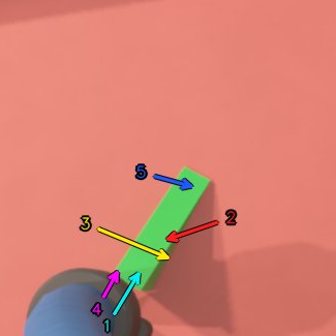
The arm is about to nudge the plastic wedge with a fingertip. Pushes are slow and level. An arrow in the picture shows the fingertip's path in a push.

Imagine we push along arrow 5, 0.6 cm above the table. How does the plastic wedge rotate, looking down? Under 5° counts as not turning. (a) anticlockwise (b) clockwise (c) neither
b
